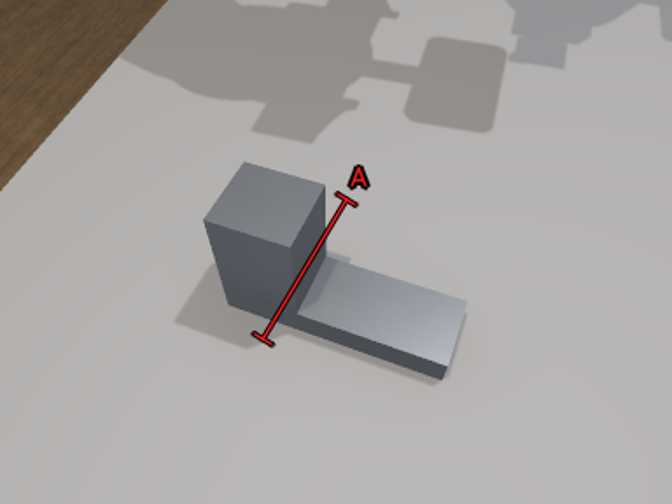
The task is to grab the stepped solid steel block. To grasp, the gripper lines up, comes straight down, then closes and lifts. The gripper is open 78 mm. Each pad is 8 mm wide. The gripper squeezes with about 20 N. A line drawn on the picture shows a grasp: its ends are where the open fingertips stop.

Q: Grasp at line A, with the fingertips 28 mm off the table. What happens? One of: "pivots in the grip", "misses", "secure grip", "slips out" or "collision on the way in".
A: secure grip
